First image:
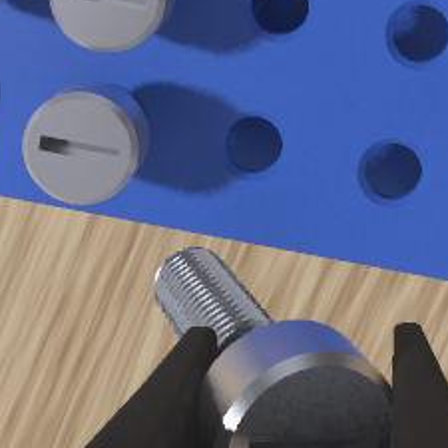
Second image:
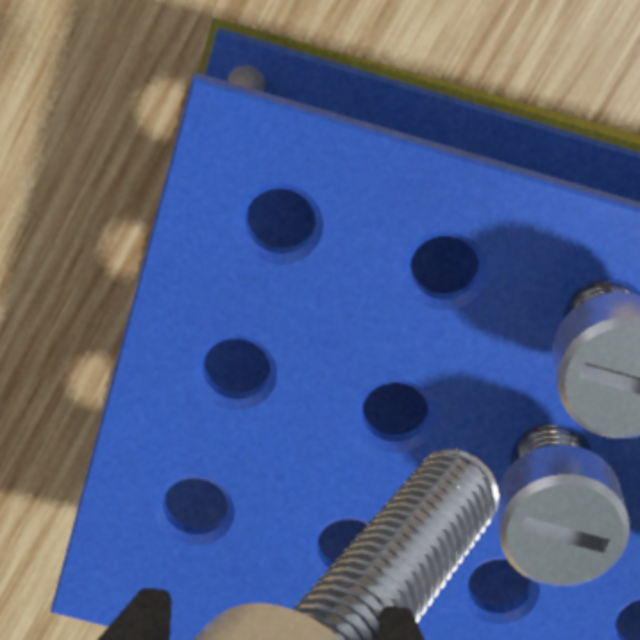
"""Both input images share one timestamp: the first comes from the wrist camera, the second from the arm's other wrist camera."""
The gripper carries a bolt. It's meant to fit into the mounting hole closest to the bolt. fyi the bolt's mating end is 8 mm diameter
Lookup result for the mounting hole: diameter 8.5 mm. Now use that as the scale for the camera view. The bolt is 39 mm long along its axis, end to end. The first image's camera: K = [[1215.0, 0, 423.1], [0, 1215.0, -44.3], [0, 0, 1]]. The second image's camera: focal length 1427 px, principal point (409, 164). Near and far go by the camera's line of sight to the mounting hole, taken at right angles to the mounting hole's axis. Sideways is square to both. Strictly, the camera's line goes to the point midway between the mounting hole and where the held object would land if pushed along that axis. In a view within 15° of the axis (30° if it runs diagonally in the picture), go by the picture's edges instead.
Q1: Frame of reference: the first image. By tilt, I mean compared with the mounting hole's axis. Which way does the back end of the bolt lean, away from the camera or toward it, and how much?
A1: Toward the camera, 12 degrees.
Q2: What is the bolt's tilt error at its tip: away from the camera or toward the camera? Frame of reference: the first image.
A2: The tip is off by 12° away from the camera.
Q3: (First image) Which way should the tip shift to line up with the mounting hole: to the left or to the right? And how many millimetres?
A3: left, 1 mm
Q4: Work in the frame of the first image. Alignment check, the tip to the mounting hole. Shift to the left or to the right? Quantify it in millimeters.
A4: left, 1 mm
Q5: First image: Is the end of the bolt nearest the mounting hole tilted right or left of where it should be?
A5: left
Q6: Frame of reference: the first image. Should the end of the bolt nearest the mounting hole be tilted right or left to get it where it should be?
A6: right
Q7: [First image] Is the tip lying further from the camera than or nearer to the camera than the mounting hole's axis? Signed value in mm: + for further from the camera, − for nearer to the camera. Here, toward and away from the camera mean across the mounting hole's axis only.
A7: +1
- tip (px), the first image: (189, 282)
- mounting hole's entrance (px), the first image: (252, 146)
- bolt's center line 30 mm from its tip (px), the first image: (277, 403)
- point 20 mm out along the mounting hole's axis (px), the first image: (232, 186)
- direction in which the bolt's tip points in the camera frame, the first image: [-0.41, -0.09, 0.91]
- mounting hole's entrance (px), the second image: (444, 271)
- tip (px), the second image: (458, 488)
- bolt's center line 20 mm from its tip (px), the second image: (359, 611)
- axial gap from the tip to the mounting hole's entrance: 50 mm
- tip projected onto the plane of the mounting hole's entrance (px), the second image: (445, 262)
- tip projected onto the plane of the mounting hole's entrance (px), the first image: (253, 153)
